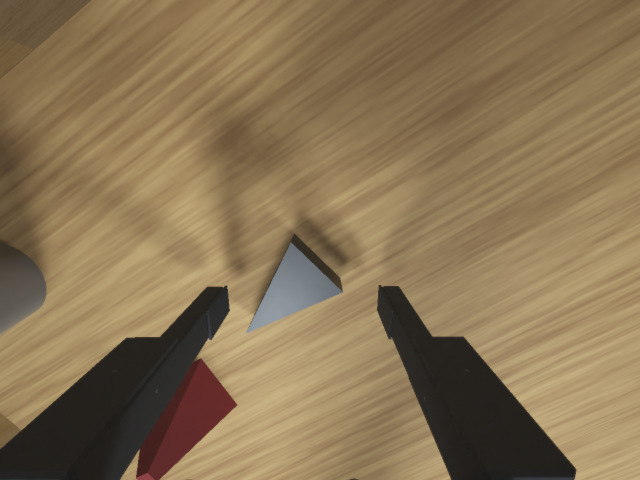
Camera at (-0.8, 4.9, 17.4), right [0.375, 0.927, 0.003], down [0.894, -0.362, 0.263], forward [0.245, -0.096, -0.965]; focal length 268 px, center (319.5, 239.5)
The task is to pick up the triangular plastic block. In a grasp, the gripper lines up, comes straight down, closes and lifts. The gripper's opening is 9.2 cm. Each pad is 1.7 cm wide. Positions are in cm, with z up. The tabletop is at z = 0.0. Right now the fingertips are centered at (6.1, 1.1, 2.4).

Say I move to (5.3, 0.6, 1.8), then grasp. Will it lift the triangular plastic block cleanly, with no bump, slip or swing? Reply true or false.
true

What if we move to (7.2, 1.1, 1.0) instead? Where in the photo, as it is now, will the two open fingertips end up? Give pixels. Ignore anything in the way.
(242, 302) and (378, 301)

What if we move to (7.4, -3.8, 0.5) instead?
(184, 324) and (313, 324)
